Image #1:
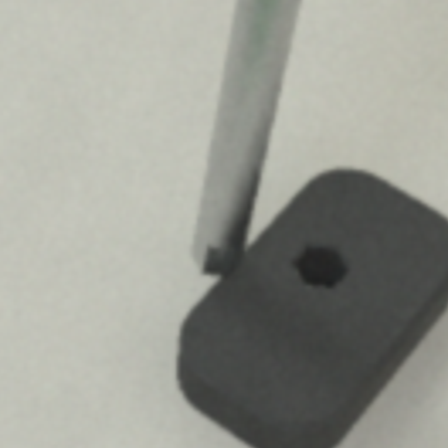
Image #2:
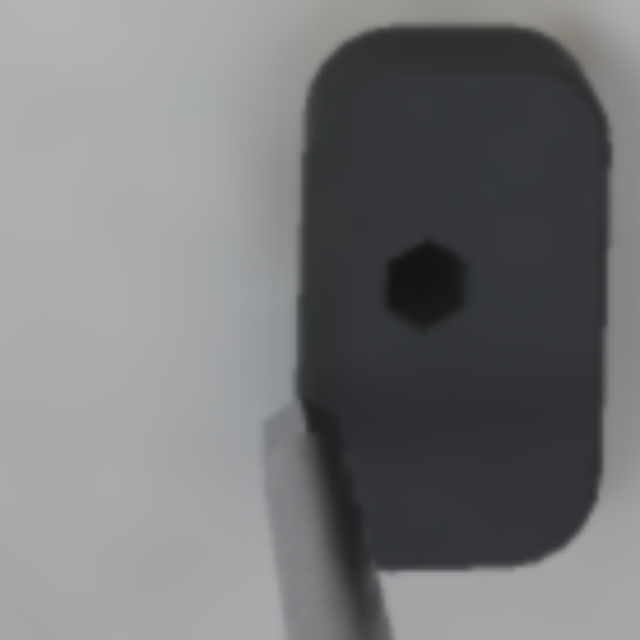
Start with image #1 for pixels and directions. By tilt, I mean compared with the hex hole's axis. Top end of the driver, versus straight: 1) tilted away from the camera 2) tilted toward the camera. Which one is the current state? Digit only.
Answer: 1

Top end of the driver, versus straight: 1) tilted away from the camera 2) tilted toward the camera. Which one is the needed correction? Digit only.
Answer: 2

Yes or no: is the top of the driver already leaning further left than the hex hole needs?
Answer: no

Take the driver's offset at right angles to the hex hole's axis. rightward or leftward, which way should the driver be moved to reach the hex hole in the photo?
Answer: rightward

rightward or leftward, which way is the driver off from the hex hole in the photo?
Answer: leftward

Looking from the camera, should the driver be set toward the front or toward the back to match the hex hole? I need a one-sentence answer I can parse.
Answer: It should be set toward the back.

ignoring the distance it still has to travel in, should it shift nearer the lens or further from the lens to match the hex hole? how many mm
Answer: further from the lens, 6.3 mm
